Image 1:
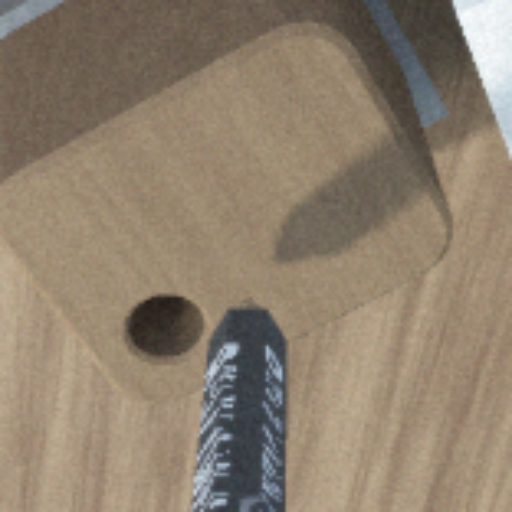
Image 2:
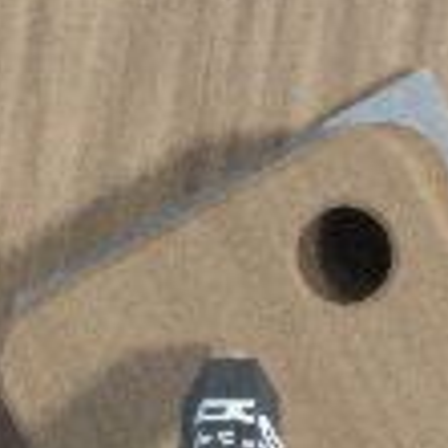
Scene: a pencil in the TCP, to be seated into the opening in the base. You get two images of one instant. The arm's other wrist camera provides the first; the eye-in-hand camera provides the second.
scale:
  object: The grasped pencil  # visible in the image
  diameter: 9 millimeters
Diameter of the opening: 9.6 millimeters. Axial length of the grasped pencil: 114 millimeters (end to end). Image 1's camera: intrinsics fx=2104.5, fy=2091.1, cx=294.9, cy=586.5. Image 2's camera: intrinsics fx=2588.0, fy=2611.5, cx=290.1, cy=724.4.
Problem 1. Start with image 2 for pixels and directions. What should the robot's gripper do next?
Swing the pencil's tail end 7 degrees left and 14 degrees up in the image, pivoting on its leading end. Shift the pencil 10 mm right and 9 mm up in the image. Then guide it straight in.
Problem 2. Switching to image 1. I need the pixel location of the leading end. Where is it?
(250, 301)
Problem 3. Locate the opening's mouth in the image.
(166, 329)
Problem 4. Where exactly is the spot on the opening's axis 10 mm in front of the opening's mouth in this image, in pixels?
(173, 376)
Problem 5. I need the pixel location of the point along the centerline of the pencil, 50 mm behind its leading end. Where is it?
(240, 475)
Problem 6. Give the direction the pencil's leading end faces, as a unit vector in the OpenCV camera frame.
[0.00, -0.47, 0.88]
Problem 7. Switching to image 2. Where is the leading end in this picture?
(234, 350)
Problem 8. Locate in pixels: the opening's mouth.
(343, 256)
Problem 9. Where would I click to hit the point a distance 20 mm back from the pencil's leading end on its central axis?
(230, 426)
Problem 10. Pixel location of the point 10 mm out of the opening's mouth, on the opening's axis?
(332, 262)
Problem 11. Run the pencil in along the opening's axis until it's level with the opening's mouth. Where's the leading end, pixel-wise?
(245, 342)
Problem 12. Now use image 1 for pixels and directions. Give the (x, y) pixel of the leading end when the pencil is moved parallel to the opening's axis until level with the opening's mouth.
(243, 267)
